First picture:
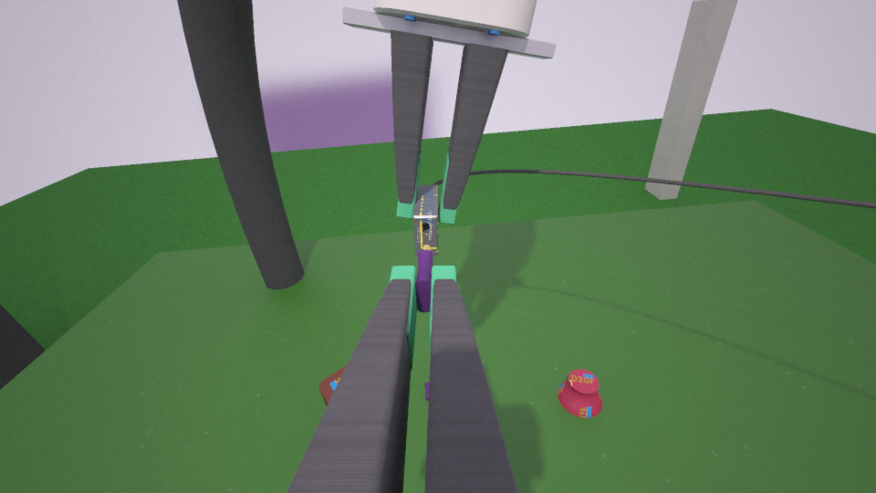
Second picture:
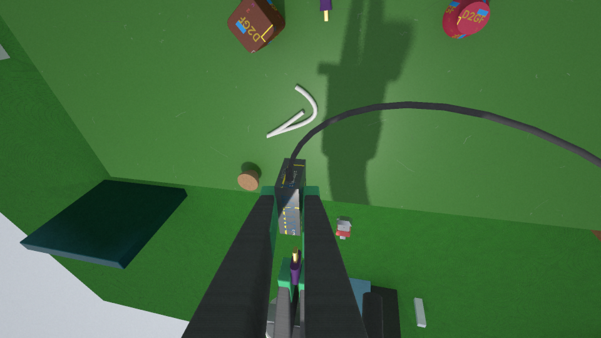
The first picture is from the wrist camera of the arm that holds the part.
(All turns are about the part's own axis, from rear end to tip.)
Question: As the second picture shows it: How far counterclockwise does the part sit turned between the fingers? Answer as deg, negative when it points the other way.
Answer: 0
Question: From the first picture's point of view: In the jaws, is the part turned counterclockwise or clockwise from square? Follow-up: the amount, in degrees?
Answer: 0°
